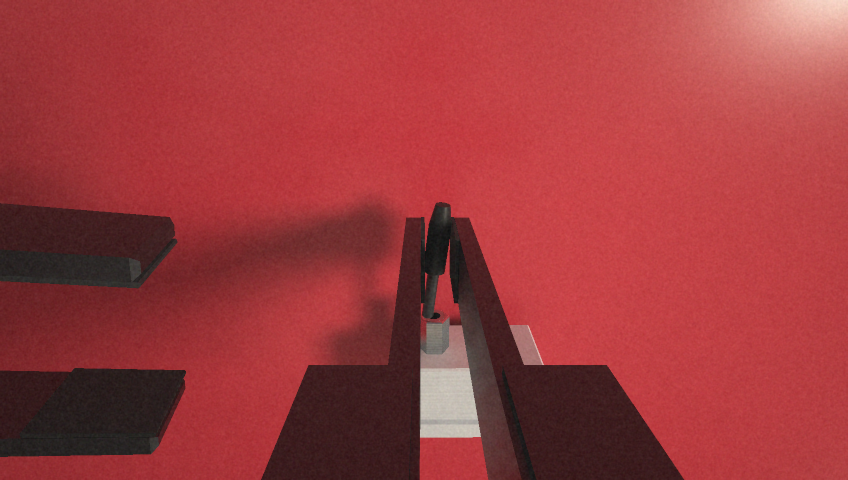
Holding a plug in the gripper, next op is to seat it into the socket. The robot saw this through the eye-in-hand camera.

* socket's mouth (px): (433, 315)

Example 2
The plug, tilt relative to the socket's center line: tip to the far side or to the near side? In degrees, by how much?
1° to the far side

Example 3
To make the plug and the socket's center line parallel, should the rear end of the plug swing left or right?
left

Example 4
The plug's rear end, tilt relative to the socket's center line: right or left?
right
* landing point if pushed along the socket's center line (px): (427, 319)
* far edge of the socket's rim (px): (433, 312)
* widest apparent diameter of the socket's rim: 13 px
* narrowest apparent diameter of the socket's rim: 7 px
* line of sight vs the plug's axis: 58°
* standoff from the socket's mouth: 1.3 mm
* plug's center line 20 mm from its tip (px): (434, 265)
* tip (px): (427, 316)
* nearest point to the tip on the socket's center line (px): (433, 312)

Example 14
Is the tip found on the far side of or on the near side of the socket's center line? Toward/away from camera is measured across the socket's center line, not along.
near side

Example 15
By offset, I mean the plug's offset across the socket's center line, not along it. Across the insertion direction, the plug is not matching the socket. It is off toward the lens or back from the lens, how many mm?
Toward the lens, 2.5 mm.

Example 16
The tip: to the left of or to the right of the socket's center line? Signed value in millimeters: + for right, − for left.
-2.3

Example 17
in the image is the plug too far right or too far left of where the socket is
too far left
